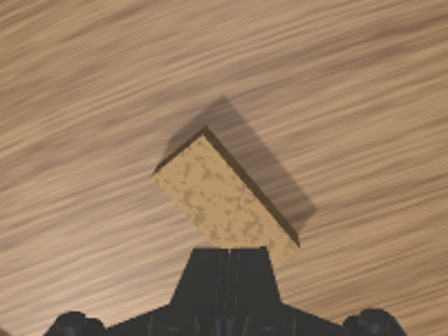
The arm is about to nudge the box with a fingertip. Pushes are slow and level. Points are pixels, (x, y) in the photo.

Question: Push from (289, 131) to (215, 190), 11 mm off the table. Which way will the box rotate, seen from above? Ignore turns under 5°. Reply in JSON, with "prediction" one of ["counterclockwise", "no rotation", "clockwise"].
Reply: {"prediction": "counterclockwise"}

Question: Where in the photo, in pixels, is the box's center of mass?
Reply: (228, 206)

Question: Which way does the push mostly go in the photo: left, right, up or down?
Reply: left
